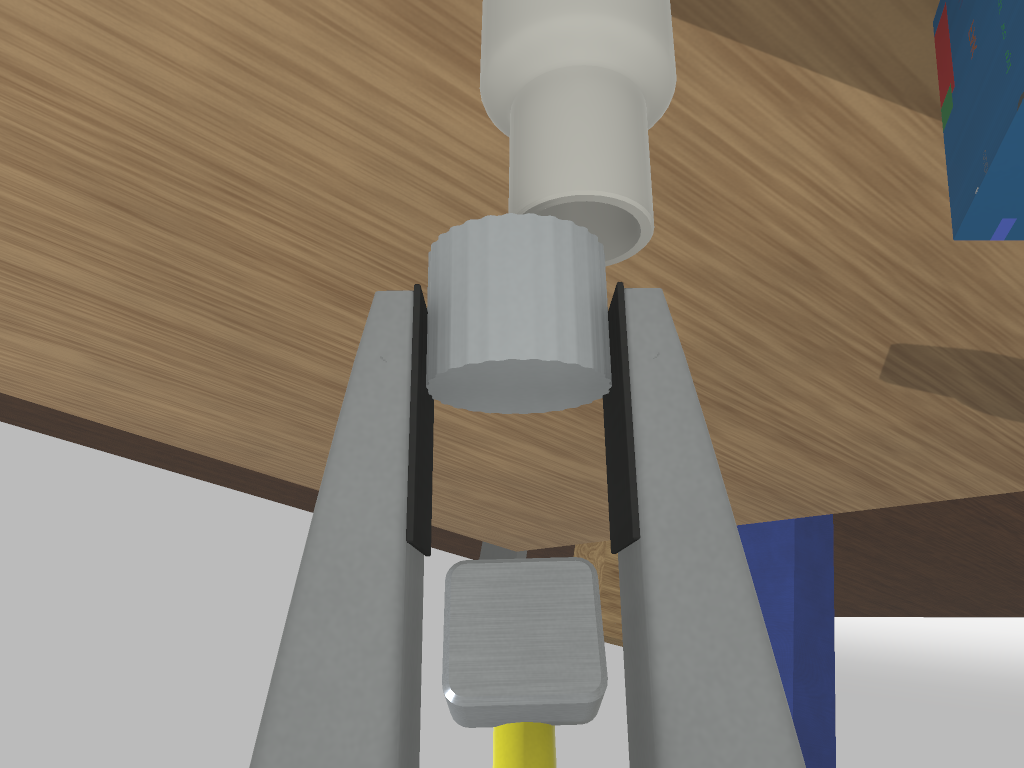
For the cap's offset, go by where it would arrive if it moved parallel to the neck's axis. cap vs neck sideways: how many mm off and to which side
7.9 mm, left

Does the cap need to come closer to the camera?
Yes.

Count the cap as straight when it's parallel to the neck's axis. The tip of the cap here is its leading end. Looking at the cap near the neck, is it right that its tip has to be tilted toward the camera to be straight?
No

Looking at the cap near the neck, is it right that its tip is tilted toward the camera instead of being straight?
Yes

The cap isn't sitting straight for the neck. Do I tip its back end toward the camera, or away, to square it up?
Toward
